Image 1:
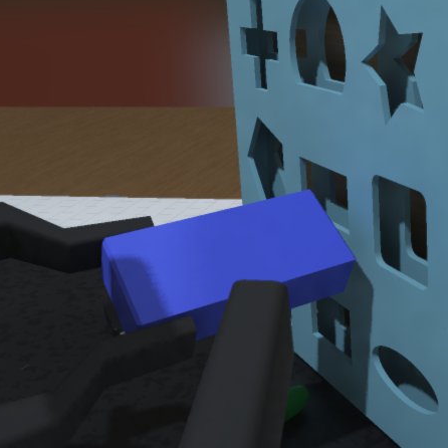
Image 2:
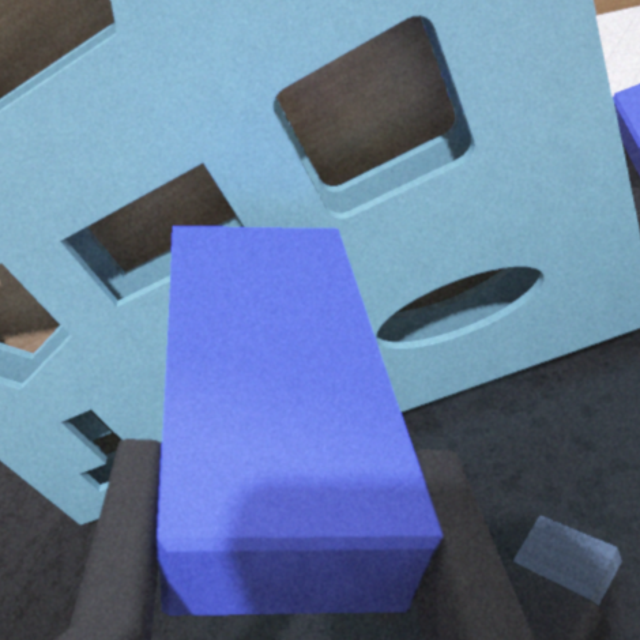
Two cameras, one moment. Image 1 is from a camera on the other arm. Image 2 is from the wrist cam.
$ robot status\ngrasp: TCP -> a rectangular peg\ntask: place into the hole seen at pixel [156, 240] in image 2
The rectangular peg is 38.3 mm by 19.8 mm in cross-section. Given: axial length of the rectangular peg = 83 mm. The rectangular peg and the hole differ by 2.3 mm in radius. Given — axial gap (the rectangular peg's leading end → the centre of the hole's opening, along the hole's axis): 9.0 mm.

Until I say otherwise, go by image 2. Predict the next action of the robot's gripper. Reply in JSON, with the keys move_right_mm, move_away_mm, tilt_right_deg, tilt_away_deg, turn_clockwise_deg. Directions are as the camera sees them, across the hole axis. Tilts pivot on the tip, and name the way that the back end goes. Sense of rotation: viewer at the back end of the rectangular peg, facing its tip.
{"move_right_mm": -24.2, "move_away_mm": 2.1, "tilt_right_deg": -3, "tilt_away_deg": 0, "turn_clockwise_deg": -32}

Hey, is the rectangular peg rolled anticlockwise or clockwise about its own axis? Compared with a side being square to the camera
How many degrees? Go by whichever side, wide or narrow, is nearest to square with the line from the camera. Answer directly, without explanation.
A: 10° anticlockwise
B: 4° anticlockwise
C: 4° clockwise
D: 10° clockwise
D
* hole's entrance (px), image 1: (323, 193)
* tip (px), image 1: (329, 239)
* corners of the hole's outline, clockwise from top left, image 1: (299, 156), (346, 176), (349, 234), (302, 209)
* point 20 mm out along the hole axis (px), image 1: (279, 202)
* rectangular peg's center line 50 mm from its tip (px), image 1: (210, 272)
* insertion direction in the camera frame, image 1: [0.84, -0.15, 0.53]
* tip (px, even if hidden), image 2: (252, 260)
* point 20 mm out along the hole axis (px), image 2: (147, 286)
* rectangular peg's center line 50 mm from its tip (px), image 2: (272, 412)
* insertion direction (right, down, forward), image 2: [0.02, -0.64, 0.77]
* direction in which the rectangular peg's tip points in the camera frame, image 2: [-0.03, -0.64, 0.77]
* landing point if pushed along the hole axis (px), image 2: (252, 240)
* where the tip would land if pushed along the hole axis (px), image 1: (348, 234)
